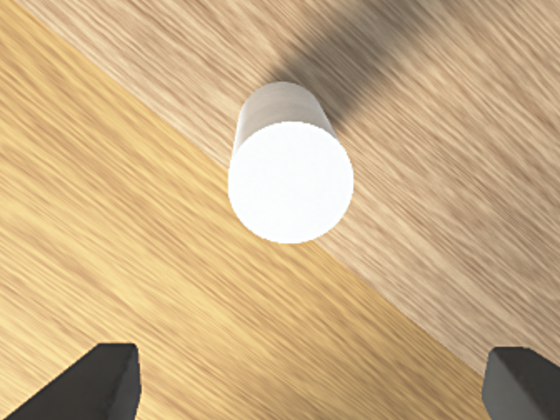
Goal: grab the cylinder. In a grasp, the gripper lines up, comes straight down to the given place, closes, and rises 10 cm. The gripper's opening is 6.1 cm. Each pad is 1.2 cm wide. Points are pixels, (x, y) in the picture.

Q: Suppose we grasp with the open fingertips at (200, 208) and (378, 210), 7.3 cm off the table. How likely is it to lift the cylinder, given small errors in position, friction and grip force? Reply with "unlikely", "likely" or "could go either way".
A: could go either way
